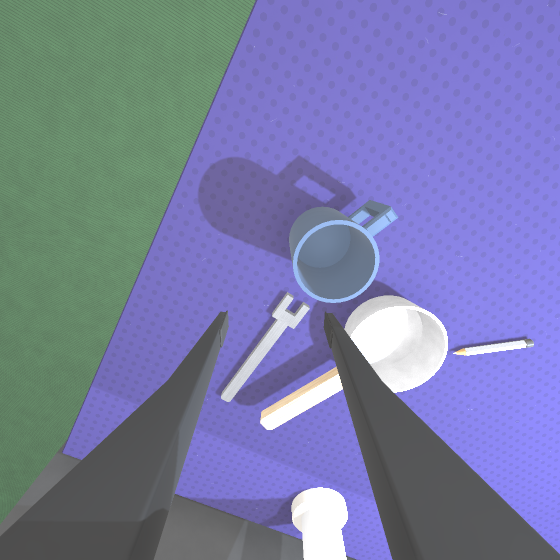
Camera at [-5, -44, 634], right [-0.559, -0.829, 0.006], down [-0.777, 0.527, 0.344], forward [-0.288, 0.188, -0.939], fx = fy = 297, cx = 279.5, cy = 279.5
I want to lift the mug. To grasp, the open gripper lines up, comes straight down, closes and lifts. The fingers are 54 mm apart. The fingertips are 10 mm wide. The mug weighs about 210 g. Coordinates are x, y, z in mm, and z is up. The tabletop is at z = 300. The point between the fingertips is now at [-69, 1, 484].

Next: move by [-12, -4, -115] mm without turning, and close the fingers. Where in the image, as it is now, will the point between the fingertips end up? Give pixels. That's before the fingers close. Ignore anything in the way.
[287, 269]

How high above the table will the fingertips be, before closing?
69 mm

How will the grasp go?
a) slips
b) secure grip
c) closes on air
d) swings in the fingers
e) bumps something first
b

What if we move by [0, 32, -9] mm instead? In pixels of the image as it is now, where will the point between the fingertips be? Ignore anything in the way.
[234, 338]

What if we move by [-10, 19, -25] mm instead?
[261, 327]

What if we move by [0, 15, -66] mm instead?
[260, 289]

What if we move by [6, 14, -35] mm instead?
[254, 298]

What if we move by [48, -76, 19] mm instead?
[365, 161]

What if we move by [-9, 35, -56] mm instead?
[245, 316]

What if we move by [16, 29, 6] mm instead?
[216, 328]

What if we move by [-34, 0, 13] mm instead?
[310, 374]
